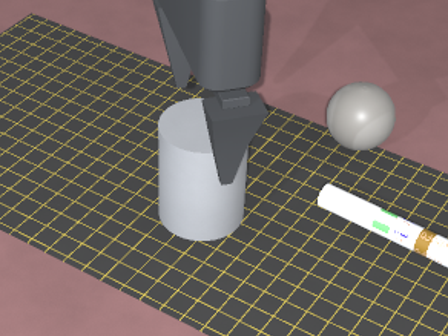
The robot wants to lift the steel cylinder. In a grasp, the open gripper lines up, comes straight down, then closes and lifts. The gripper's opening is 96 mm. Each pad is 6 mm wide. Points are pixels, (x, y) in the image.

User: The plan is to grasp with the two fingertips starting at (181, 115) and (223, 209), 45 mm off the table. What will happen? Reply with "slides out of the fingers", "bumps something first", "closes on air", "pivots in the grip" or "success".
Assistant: success
